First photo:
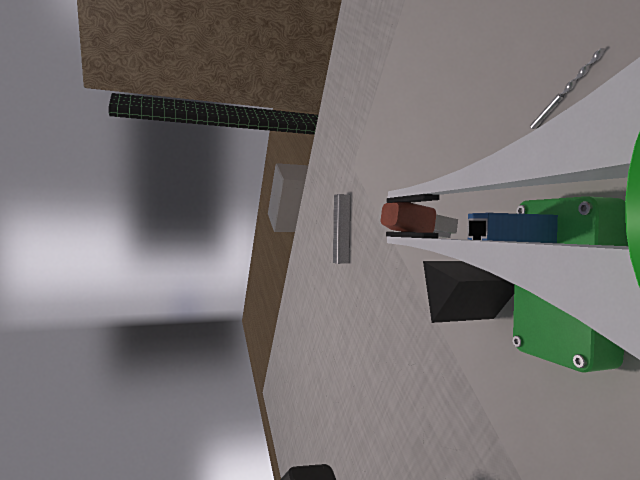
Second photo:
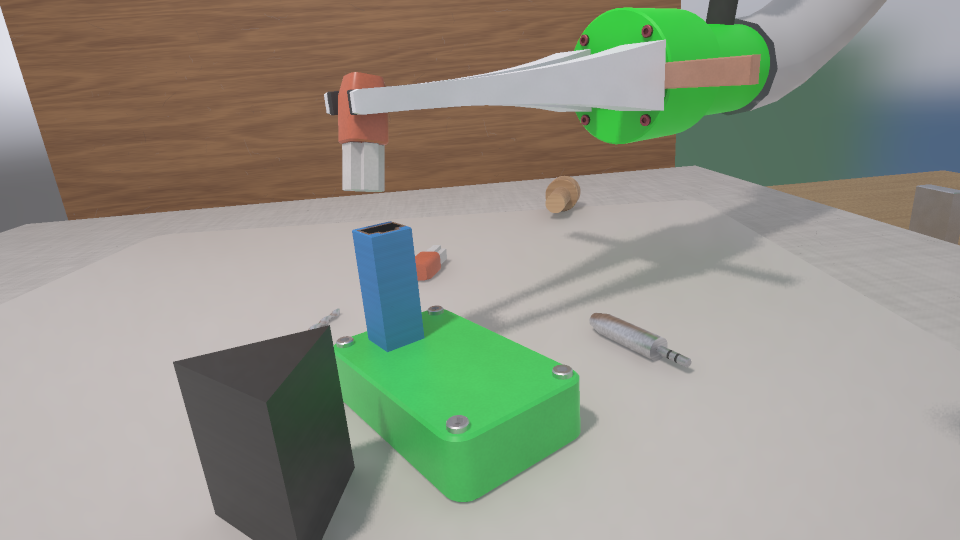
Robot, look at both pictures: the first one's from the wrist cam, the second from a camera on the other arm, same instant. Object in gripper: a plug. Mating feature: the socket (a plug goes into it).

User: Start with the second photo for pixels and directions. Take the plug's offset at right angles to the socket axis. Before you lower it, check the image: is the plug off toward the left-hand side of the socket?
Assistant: Yes

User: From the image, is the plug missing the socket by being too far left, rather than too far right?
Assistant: Yes

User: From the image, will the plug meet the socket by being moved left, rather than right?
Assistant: No

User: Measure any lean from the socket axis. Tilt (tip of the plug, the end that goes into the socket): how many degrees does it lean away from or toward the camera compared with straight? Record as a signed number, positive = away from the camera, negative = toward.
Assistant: -12.0°

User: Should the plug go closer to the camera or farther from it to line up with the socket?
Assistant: Farther

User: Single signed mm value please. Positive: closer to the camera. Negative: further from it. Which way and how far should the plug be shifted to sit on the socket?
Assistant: -1.2

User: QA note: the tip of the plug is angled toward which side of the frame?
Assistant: Left

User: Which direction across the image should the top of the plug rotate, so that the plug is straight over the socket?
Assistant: Left
